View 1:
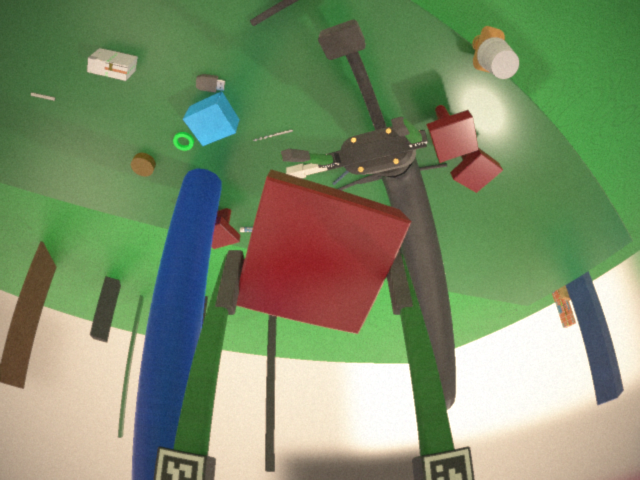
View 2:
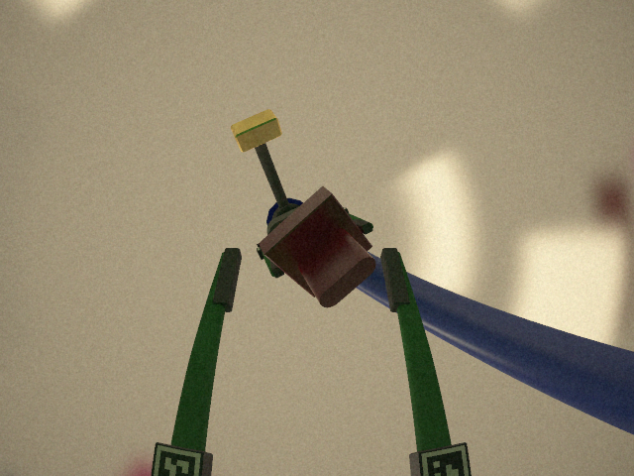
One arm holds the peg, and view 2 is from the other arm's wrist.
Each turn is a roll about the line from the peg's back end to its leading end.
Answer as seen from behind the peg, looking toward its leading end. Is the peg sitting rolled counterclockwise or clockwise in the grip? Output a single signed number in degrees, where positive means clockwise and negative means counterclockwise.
18
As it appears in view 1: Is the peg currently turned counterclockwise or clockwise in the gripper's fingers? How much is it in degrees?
Clockwise, 18 degrees
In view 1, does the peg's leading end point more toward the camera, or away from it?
Away
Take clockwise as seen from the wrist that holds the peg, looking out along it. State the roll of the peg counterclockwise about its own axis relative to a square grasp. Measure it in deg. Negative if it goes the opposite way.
-18
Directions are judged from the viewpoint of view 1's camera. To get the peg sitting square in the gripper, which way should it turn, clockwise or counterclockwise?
Counterclockwise
